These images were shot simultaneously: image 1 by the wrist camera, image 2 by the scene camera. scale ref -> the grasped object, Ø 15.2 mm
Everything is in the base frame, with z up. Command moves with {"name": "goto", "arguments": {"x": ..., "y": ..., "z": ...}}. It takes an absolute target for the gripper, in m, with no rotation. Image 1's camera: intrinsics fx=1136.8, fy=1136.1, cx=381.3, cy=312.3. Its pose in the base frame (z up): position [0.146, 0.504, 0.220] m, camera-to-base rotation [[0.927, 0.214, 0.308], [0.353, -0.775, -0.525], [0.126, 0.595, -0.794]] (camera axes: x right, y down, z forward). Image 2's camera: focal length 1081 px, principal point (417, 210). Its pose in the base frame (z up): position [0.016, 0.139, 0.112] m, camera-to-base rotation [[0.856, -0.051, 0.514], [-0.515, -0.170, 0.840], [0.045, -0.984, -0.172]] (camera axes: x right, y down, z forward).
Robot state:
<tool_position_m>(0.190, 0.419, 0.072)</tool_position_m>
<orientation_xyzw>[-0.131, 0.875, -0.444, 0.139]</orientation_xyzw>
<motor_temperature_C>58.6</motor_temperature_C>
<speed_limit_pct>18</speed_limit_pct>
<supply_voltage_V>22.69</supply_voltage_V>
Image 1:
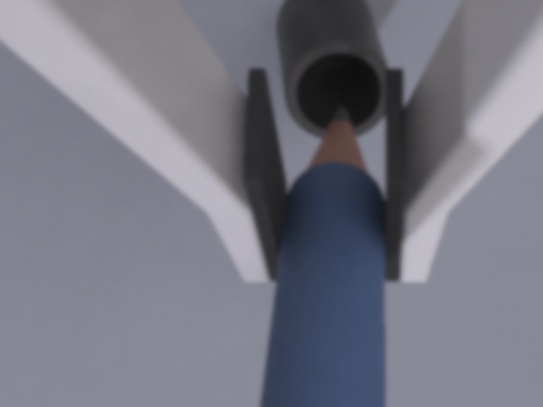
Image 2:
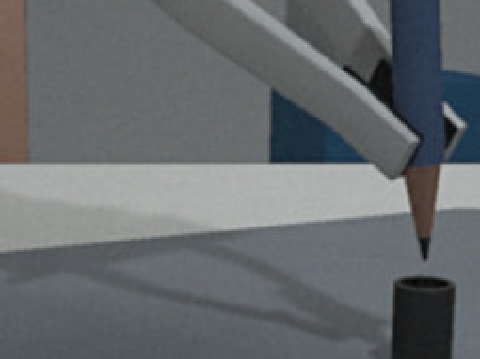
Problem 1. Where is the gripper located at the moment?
(0.190, 0.419, 0.072)

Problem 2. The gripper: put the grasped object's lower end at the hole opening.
{"name": "goto", "arguments": {"x": 0.190, "y": 0.419, "z": 0.065}}
